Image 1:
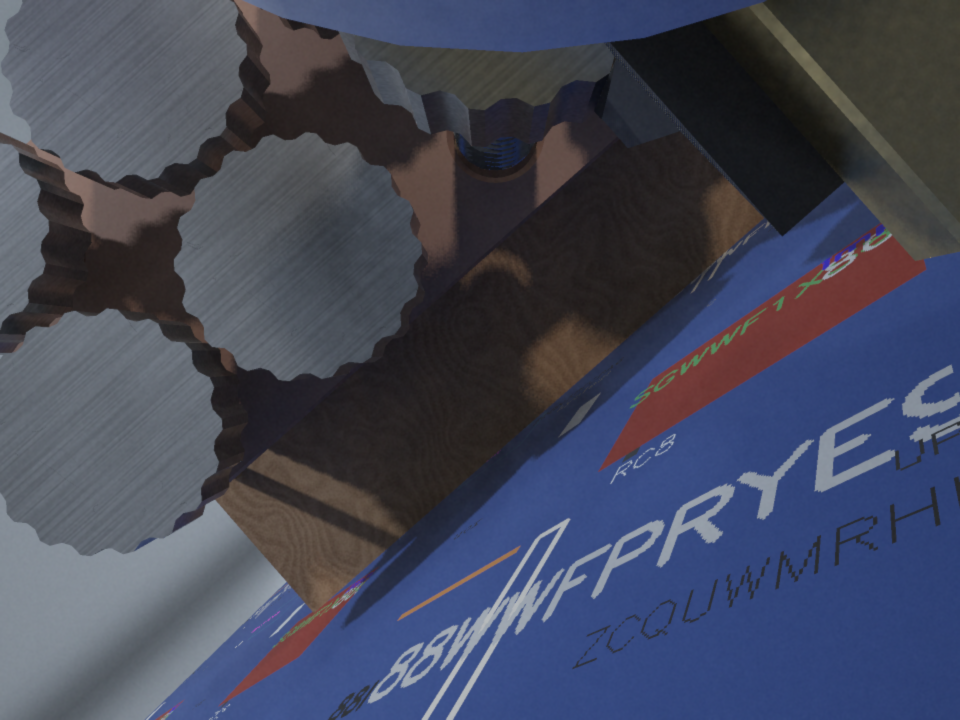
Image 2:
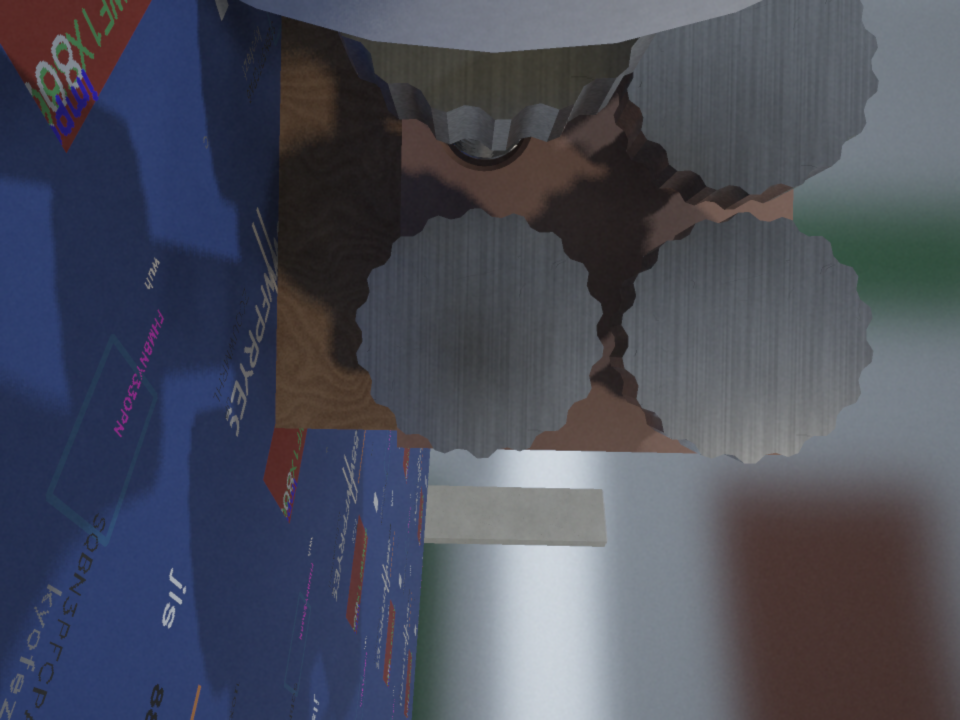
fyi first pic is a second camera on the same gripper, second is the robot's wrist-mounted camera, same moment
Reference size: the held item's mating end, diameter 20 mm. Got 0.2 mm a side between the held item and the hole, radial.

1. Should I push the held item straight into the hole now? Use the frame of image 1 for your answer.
Yes. It's lined up and straight, so guide it straight in.
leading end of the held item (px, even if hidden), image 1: [495, 131]
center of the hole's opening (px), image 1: [495, 133]
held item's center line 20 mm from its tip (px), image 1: [495, 98]
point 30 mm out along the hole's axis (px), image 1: [497, 85]
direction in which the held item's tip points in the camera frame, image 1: [0.03, 0.03, 1.00]
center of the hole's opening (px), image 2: [484, 122]
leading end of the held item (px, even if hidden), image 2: [485, 120]
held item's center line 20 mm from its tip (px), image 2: [487, 89]
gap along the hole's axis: 1.5 mm
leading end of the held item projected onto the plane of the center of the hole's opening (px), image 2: [485, 122]
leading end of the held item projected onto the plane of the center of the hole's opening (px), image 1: [495, 133]

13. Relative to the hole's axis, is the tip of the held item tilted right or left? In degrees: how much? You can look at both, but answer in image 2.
2° left

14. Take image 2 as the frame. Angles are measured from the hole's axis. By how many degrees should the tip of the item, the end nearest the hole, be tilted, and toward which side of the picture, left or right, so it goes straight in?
2° to the right

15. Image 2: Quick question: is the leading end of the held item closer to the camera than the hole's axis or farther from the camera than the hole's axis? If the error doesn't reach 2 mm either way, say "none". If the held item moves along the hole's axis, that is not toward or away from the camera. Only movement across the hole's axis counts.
none
